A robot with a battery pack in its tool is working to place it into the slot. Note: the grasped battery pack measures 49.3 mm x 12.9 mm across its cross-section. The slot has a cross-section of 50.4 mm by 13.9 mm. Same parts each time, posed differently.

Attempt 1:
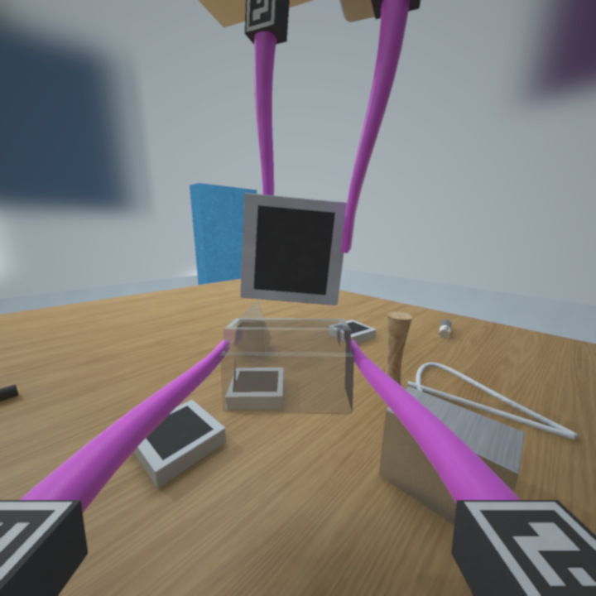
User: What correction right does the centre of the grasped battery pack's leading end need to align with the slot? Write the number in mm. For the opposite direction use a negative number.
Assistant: -0.6
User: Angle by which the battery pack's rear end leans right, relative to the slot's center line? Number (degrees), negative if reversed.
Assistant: 5
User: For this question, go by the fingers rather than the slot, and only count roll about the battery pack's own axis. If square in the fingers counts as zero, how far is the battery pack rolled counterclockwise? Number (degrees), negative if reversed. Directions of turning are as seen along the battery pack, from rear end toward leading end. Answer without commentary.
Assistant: 27
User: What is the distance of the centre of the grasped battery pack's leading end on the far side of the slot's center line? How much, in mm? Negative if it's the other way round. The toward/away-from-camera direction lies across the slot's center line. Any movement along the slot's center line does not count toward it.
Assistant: 9.7
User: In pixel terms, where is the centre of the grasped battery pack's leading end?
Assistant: [289, 299]

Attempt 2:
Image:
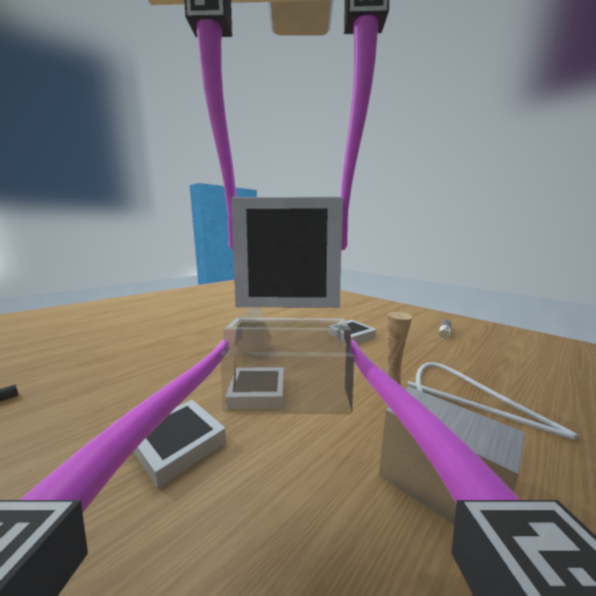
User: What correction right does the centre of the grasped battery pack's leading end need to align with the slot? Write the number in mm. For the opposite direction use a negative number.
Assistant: 0.0
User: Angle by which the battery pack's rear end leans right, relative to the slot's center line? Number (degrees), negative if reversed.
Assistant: 0
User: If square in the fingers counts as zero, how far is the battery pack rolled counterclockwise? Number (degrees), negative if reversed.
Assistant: 0
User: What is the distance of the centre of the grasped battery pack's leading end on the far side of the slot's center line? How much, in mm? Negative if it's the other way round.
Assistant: 0.0
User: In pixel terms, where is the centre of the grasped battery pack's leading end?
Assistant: [288, 305]

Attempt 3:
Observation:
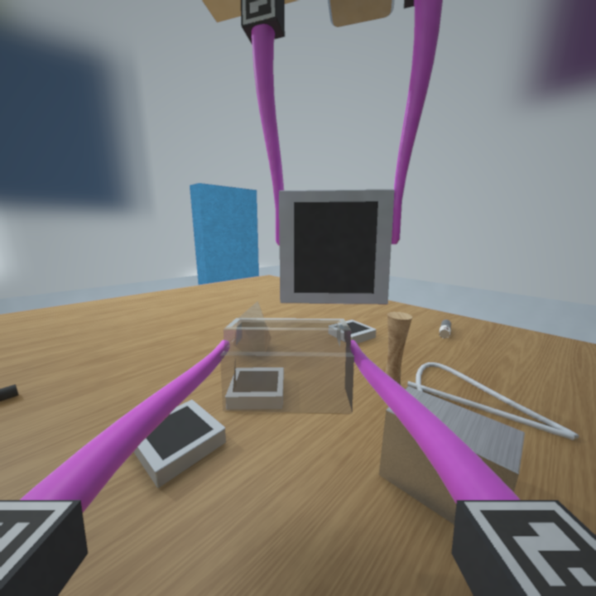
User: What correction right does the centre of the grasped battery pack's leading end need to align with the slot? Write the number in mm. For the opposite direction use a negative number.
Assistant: -21.6
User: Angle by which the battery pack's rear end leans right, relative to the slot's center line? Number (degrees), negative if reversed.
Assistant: 0
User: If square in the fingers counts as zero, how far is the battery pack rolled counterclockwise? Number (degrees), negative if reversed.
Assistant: 12
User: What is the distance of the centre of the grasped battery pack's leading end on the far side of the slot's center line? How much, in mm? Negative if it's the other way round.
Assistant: -1.6
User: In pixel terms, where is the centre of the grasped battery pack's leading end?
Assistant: [332, 301]
